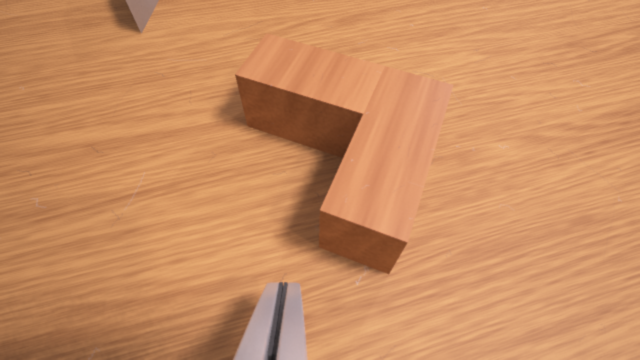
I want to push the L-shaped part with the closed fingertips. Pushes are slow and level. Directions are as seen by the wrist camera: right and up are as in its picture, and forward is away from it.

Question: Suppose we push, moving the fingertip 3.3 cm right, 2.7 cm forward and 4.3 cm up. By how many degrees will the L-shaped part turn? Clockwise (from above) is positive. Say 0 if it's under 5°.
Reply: -18

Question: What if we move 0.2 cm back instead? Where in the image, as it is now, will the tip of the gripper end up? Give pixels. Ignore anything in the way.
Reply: (283, 288)
